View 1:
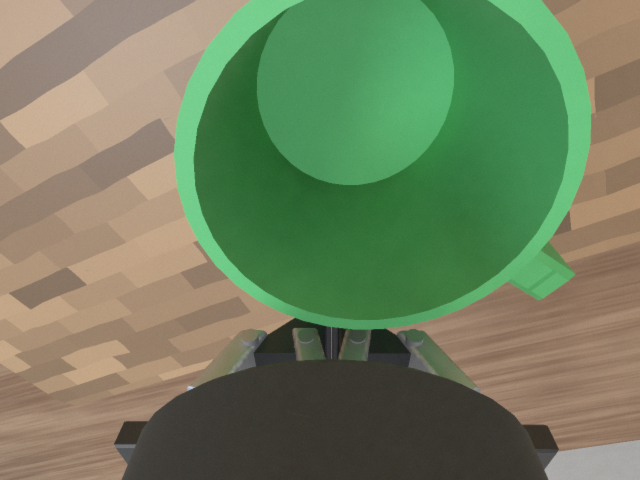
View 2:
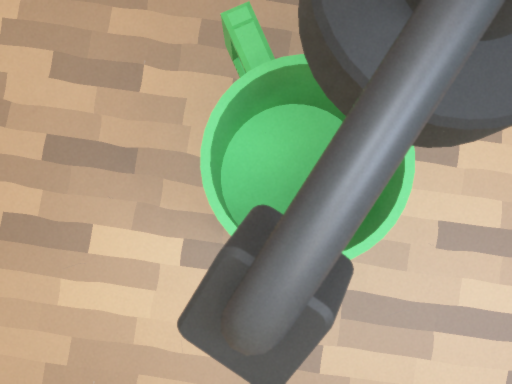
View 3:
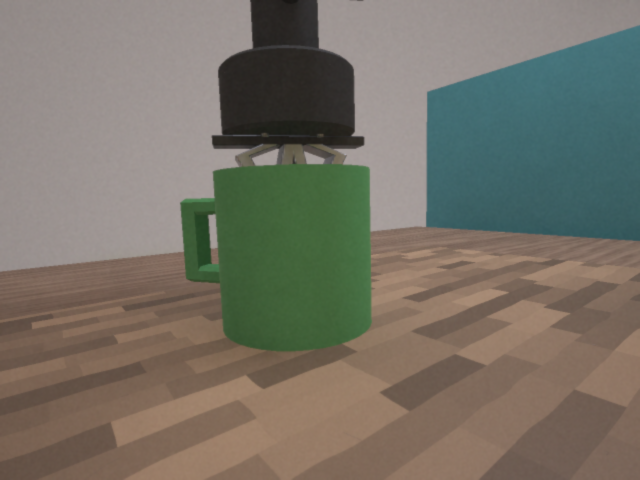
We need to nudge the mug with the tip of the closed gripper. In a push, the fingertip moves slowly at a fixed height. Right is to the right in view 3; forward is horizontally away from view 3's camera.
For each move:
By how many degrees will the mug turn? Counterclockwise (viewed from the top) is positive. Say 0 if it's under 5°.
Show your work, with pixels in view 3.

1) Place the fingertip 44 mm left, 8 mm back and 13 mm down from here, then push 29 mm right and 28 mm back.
Center of mass: [285, 258]
Path: [223, 237] to [262, 241]
Looking along the push, its line passes 2 mm left of the center of mass.
That leaves almost no lever to turn it.
Answer: 0
